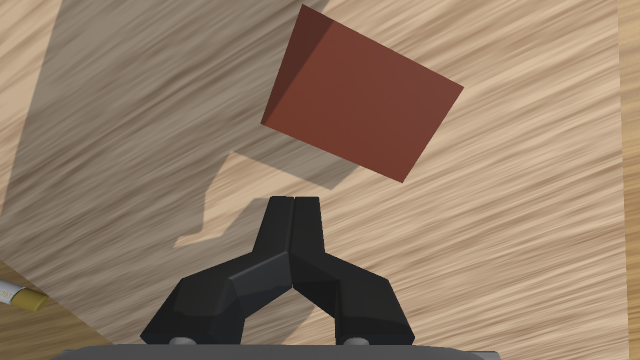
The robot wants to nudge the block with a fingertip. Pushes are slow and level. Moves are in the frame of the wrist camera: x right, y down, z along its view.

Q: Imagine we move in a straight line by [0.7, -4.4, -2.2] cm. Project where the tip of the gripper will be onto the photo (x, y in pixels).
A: [311, 89]

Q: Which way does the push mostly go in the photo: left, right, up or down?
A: up

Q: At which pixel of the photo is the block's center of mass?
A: [352, 95]

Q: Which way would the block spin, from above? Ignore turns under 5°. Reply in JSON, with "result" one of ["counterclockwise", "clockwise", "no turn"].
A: {"result": "clockwise"}

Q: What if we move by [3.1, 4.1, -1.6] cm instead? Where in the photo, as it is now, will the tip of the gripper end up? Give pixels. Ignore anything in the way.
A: [381, 342]

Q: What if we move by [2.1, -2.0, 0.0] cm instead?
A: [348, 165]
